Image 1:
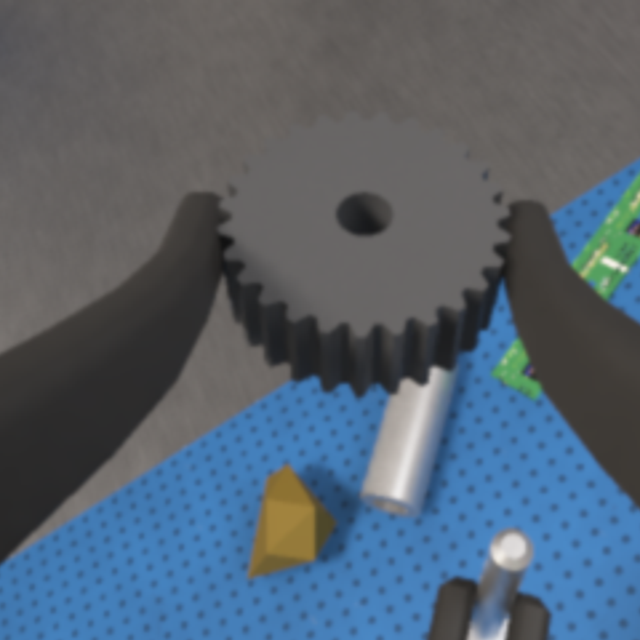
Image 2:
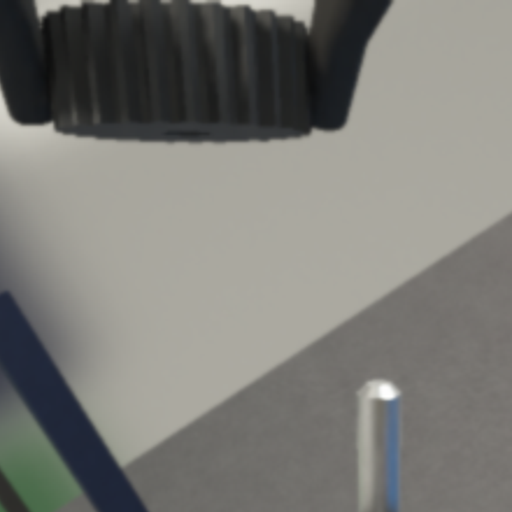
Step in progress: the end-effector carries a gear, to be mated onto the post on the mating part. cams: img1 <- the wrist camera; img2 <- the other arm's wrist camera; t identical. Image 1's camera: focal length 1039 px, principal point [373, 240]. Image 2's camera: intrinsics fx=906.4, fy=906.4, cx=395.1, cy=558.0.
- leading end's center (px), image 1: [362, 279]
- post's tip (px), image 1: [513, 546]
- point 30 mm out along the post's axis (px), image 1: [547, 454]
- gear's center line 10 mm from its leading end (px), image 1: [364, 227]
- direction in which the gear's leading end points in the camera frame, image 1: [-0.02, 0.62, 0.78]
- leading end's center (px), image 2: [186, 133]
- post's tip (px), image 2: [379, 383]
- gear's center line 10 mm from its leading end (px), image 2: [179, 48]
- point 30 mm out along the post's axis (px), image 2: [377, 125]
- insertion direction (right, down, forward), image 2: [0.00, 0.91, 0.41]
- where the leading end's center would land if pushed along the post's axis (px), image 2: [204, 355]
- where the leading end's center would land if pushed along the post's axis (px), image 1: [361, 388]

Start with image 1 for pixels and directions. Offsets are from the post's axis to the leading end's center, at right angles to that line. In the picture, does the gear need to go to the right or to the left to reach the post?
It needs to go to the right.

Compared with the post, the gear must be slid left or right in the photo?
Right

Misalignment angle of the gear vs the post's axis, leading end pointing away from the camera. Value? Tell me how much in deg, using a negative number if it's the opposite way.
-4

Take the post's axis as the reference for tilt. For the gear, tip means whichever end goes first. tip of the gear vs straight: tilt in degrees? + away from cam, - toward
-4°

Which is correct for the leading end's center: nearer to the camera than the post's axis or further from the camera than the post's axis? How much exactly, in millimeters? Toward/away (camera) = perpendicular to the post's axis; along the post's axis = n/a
further, 19.1 mm

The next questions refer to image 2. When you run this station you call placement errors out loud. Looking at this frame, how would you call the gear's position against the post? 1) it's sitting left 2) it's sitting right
1

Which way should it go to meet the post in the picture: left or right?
Right
